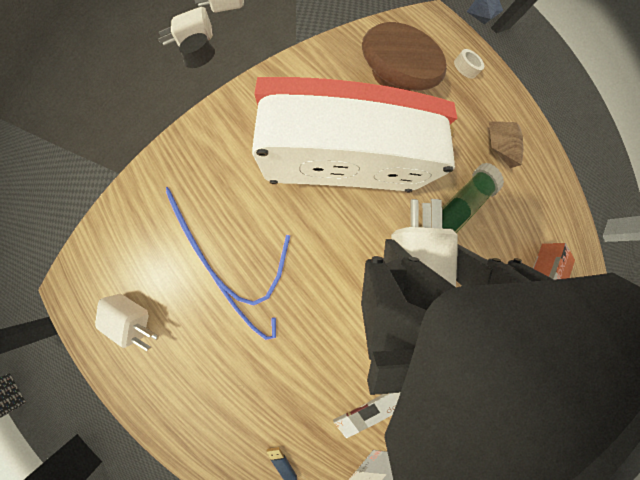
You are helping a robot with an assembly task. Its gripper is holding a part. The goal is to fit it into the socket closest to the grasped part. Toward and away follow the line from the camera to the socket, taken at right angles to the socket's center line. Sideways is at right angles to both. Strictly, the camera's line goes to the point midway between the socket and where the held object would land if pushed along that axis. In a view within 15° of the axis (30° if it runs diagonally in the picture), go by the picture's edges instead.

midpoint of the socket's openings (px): [402, 176]
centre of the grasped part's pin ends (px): [423, 200]
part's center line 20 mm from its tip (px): [423, 235]
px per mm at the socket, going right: 1.8
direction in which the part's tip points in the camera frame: [0.03, -1.00, 0.04]
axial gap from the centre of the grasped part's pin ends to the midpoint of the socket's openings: 12 mm
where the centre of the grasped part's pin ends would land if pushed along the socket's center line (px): [422, 180]
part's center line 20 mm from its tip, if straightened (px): [423, 235]
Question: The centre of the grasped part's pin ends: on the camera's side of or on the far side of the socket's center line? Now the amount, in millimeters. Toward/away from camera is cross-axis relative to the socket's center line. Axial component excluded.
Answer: 7 mm to the far side
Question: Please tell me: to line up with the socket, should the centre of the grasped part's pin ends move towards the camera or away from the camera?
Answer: towards
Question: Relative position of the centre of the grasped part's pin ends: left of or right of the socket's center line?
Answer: right
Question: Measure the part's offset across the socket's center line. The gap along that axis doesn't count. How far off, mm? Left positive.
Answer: -12 mm
